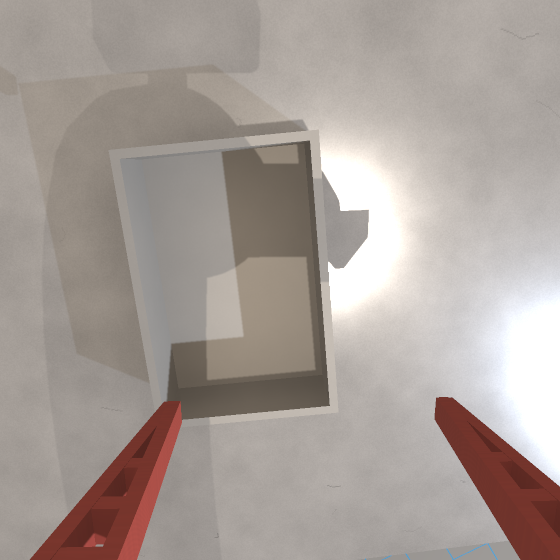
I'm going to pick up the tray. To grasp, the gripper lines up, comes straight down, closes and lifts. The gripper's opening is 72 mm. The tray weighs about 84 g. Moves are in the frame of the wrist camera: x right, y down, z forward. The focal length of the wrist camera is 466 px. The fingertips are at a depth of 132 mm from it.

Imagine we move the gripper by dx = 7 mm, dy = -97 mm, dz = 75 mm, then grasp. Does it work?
No.

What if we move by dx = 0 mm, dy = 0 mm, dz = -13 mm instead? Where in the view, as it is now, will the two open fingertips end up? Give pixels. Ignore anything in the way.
(170, 426) and (451, 422)

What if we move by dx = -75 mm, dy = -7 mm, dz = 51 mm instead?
(17, 358) and (201, 356)
